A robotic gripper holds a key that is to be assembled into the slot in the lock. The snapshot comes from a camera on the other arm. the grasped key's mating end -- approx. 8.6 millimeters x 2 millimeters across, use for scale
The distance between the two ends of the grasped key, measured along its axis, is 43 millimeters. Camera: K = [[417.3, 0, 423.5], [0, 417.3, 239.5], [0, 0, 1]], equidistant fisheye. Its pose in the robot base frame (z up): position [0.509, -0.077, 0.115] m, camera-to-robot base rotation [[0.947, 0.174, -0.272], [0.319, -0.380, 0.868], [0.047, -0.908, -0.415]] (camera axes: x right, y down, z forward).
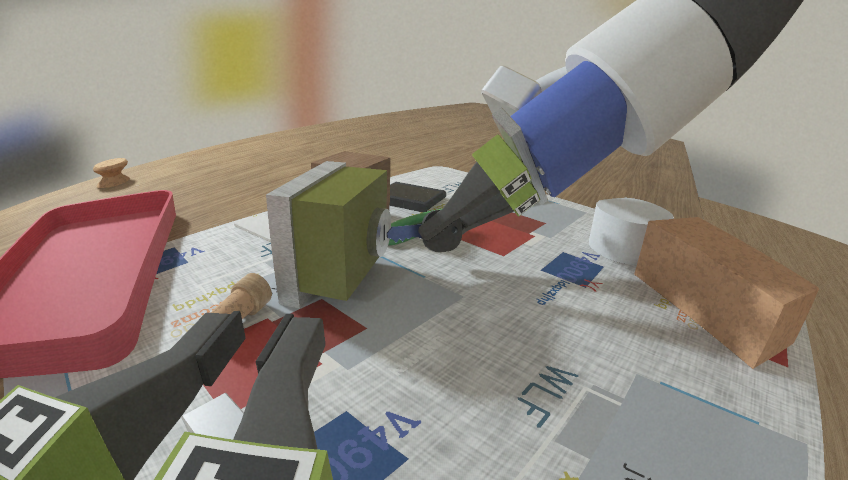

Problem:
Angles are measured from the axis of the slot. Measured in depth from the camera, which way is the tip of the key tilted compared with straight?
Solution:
Toward the camera
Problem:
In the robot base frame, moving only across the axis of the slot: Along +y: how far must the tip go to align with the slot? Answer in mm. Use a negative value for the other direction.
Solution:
-0.8
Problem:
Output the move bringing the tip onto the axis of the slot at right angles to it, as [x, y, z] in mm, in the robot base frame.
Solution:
[0.1, -0.8, 1.6]
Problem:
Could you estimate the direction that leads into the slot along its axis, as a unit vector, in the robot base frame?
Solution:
[-1.00, -0.10, 0.00]
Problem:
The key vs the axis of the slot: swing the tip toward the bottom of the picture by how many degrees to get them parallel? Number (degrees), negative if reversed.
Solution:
-12
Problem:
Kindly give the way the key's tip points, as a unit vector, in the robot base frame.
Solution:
[-0.76, -0.65, 0.03]
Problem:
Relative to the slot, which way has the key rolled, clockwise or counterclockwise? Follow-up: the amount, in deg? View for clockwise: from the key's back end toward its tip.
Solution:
Hard to tell from this view: somewhere between 39° clockwise and 10° clockwise. A closer look or another angle would help.
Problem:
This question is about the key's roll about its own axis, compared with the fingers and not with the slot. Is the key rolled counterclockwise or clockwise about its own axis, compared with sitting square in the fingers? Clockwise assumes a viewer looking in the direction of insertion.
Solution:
Counterclockwise
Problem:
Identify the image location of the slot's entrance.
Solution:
(384, 232)
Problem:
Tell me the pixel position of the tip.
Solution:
(387, 235)
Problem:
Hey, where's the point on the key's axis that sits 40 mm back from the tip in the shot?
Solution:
(455, 229)
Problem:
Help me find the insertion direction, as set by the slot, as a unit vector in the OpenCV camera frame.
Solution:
[-0.97, -0.14, 0.19]
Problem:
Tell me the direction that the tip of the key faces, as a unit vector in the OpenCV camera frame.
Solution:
[-0.93, 0.08, -0.37]
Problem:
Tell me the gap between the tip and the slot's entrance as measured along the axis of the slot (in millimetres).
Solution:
1.5 mm
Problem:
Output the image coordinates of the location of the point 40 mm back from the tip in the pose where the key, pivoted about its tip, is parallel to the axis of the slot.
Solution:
(462, 246)
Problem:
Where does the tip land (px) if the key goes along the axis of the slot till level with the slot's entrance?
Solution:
(384, 235)
